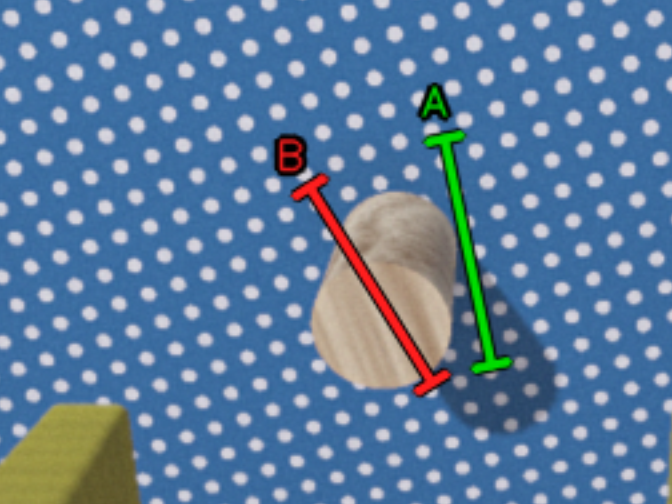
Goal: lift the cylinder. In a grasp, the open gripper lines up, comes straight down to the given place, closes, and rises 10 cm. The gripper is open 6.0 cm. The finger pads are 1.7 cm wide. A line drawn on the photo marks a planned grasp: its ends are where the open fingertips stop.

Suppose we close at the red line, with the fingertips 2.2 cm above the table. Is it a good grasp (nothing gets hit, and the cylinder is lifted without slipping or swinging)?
Yes.
